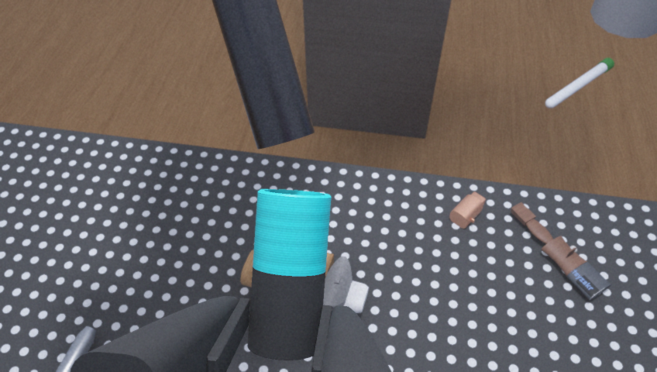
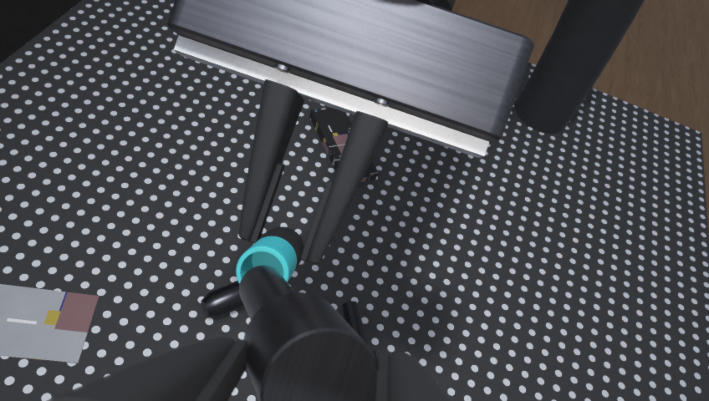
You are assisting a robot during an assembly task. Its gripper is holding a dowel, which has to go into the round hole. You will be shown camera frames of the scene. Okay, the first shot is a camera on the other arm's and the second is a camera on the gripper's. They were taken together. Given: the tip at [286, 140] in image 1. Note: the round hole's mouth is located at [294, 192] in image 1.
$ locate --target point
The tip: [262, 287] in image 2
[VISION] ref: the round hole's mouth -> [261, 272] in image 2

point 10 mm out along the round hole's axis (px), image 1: [298, 146]
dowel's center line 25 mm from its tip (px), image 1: [252, 27]
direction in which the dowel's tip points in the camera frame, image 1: [0.28, 0.95, 0.14]
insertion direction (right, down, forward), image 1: [-0.07, 1.00, 0.05]
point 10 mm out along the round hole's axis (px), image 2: [254, 281]
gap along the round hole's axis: 11.2 mm
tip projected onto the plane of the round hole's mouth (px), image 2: [269, 277]
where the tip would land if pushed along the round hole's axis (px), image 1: [282, 191]
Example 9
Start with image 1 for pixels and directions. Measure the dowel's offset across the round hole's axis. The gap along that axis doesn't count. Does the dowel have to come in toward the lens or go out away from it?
in
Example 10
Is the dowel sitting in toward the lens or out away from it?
out
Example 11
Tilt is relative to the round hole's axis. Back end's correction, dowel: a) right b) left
a
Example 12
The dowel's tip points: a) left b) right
b
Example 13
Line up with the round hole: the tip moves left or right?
right
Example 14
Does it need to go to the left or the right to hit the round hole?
right
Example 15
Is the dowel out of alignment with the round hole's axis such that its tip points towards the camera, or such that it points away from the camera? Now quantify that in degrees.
away, 4°
